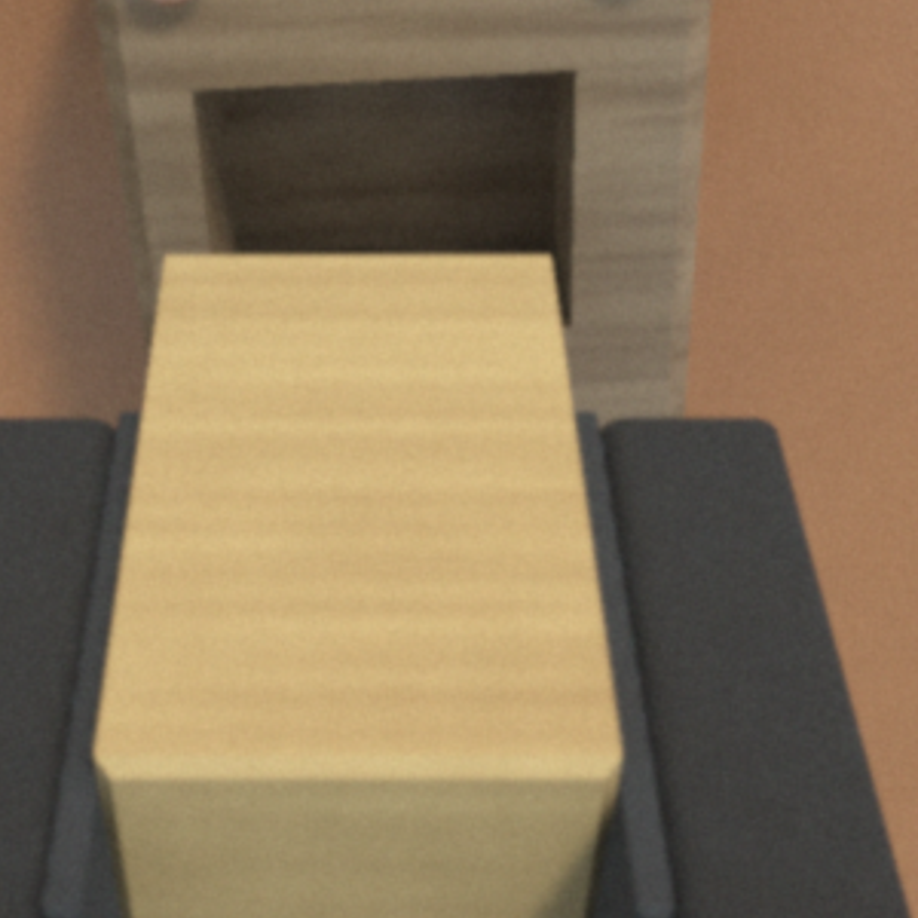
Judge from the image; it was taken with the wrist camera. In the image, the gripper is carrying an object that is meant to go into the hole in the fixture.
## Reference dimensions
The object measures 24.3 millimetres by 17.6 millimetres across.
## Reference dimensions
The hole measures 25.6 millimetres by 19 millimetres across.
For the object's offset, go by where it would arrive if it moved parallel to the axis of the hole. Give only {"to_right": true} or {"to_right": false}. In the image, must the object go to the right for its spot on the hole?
{"to_right": true}
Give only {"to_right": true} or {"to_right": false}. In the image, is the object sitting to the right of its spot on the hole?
{"to_right": false}
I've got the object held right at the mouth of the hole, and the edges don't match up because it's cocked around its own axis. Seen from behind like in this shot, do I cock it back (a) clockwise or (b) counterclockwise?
b
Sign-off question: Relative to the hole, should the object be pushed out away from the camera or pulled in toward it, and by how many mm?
In toward the camera, 5.9 mm
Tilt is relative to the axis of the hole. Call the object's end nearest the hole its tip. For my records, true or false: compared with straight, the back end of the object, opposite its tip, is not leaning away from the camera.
False
